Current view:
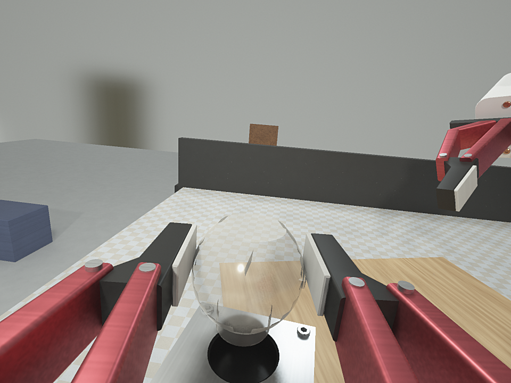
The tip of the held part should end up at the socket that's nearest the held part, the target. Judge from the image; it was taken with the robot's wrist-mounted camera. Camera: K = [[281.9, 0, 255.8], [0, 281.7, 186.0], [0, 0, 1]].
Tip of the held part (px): [242, 325]
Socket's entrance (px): [243, 351]
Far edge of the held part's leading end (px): [244, 308]
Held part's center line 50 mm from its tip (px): [252, 226]
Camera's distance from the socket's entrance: 13.8 cm
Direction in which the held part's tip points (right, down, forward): [-0.09, 0.96, 0.27]
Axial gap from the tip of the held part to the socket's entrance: 2.0 mm
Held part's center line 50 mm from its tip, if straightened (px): [250, 225]
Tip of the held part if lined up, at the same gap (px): [244, 347]
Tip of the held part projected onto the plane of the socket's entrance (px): [242, 329]
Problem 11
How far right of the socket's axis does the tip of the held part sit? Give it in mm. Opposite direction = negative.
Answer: -1.3
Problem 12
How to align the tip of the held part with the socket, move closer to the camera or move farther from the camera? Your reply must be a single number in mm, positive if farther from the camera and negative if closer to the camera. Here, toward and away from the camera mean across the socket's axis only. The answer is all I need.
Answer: -12.3
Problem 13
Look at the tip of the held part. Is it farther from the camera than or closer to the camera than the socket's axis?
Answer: Farther
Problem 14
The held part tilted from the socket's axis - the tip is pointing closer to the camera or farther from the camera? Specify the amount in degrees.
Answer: 0 degrees
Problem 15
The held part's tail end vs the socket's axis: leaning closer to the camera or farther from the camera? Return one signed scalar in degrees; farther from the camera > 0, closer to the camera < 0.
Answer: 0
